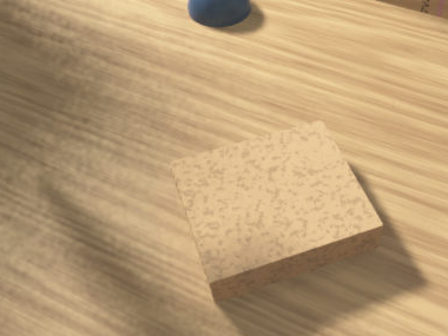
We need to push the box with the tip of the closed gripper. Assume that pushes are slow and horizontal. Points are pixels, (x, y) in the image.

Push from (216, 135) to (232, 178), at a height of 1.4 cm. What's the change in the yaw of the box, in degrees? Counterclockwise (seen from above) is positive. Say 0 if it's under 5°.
11
